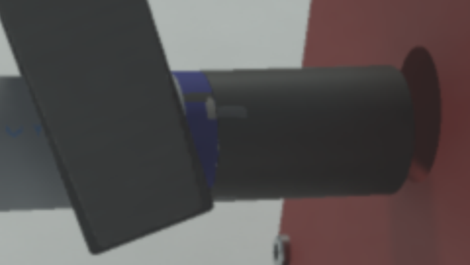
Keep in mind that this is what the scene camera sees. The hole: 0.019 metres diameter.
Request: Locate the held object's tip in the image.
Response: [391, 130]

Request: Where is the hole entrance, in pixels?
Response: [417, 115]

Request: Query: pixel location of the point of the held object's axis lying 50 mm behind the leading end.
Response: [50, 142]

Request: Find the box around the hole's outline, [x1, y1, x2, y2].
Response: [394, 45, 441, 183]

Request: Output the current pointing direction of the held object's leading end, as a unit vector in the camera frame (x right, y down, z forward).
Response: [0.97, -0.07, 0.23]

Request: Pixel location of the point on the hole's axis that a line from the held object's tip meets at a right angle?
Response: [405, 115]

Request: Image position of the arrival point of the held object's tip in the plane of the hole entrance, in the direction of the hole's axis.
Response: [403, 129]

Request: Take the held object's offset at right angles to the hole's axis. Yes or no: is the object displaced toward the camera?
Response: No

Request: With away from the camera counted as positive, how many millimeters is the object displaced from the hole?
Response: 5.6 mm

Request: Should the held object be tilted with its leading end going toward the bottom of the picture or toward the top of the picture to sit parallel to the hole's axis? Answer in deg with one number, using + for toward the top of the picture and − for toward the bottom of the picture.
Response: -1

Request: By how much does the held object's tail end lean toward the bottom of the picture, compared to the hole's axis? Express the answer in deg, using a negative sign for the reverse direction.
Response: +1

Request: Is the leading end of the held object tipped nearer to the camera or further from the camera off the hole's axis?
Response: further

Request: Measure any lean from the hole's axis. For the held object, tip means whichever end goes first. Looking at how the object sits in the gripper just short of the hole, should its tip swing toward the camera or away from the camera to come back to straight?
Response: Its tip should swing 3° toward the camera.

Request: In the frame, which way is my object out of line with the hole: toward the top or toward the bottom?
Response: bottom

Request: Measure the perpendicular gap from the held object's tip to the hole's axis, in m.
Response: 0.0060 m
